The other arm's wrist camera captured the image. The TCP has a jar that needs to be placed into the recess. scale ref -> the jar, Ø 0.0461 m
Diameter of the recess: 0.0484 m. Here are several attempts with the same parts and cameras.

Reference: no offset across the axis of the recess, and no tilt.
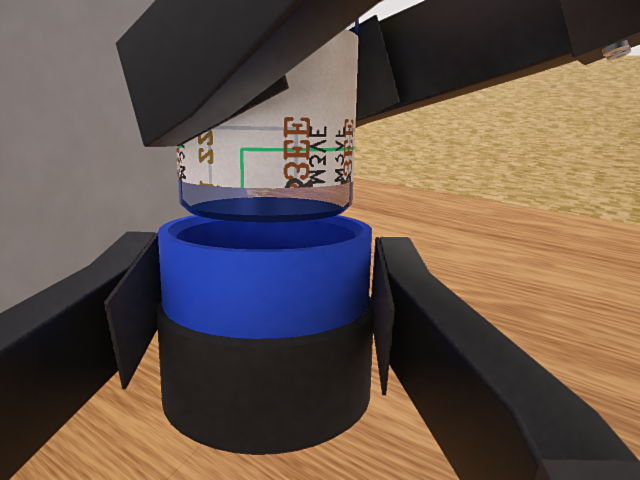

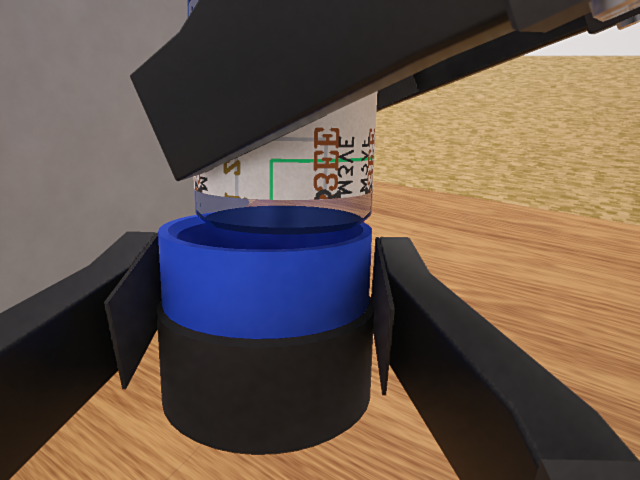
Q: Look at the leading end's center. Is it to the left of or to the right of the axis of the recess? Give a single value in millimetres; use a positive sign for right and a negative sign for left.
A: +5

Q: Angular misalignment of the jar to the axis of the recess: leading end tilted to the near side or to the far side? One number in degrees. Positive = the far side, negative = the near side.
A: 0

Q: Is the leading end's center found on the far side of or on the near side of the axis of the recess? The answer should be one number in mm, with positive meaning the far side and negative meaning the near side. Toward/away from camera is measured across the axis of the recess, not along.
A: -3
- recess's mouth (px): (267, 226)
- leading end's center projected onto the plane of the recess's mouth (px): (284, 228)

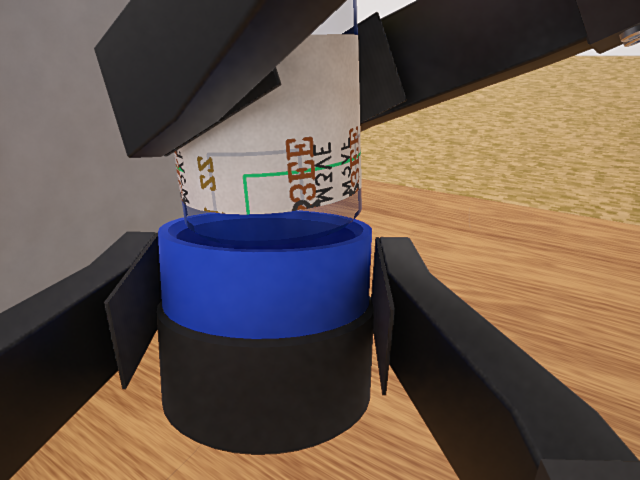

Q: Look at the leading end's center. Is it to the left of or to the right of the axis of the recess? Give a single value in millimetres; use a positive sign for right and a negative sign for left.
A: +2

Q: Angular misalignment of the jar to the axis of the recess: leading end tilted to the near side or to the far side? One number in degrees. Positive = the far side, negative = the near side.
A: +7

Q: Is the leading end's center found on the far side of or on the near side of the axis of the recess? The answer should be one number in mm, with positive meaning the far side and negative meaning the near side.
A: -4
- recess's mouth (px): (267, 226)
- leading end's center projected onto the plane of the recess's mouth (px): (275, 229)

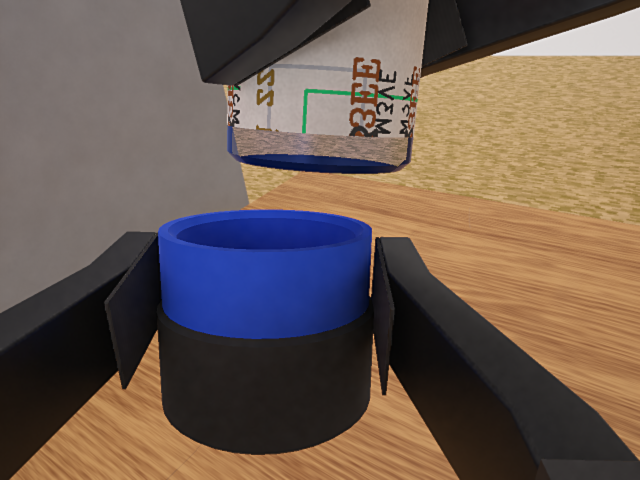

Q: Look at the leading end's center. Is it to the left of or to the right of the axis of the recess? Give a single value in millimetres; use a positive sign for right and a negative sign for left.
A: +13

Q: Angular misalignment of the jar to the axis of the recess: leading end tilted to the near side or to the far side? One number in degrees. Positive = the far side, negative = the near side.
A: +2

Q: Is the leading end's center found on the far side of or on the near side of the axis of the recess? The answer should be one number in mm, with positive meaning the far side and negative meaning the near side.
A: -6
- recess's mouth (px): (267, 226)
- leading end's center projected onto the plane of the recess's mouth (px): (317, 231)

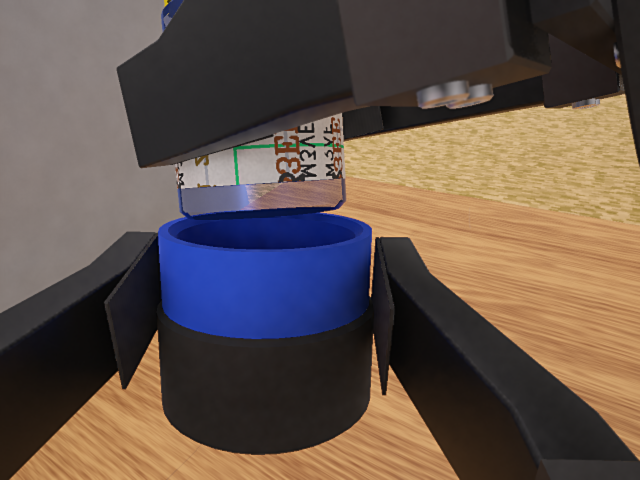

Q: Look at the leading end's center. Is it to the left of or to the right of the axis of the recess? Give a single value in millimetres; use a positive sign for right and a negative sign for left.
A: -1

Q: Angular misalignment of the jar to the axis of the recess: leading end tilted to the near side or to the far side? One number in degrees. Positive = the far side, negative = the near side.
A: -7

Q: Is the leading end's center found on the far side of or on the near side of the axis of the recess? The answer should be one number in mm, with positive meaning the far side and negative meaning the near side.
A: +4
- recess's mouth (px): (267, 226)
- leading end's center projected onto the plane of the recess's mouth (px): (265, 223)

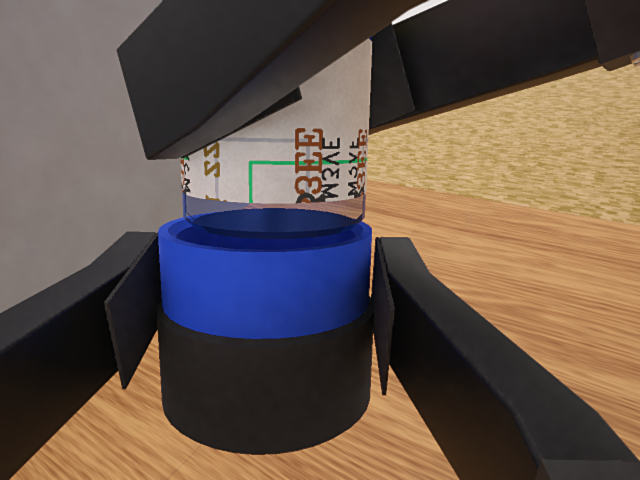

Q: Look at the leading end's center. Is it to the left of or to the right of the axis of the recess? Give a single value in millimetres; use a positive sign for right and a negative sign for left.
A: +2

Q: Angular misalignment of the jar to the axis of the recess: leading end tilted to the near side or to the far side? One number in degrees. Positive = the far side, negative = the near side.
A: 0

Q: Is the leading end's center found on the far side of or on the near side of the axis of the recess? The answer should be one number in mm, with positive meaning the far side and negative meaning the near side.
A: -7
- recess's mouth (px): (267, 226)
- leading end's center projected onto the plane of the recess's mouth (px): (275, 231)

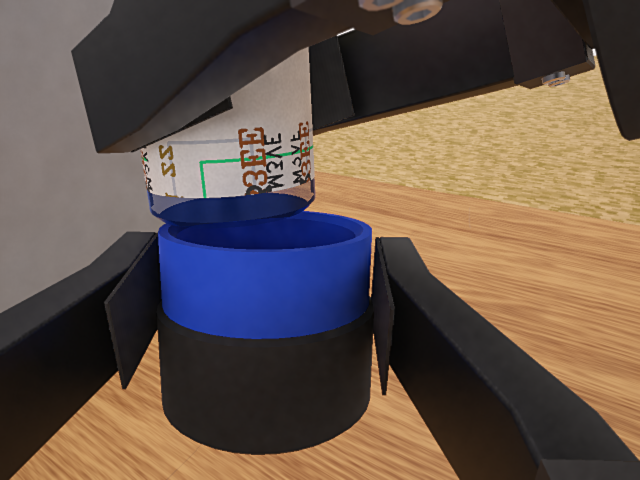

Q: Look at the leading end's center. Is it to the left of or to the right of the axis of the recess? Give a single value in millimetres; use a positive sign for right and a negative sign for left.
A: -9

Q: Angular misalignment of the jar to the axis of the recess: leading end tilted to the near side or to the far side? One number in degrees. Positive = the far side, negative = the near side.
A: +4

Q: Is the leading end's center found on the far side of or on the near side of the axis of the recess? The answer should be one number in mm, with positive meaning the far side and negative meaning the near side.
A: +8
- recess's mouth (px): (267, 226)
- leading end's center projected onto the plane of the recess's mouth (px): (235, 221)

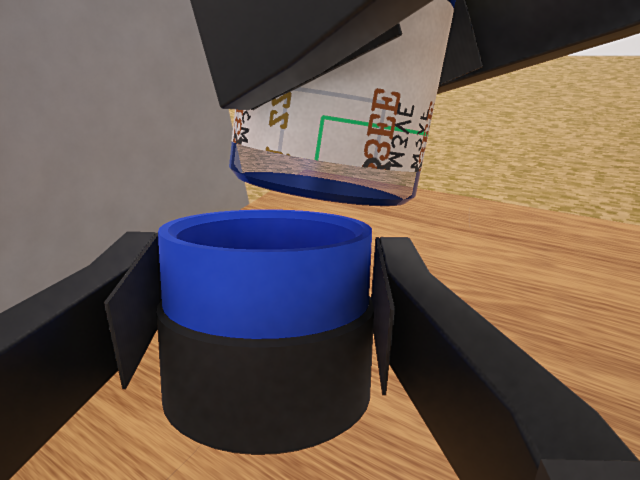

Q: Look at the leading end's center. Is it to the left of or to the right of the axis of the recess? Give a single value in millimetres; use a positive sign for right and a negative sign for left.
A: +14

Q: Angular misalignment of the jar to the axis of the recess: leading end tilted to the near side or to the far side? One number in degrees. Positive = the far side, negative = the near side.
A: +1

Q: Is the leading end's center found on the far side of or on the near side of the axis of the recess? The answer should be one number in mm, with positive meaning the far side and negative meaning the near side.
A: -11
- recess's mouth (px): (267, 226)
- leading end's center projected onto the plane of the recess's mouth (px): (320, 235)
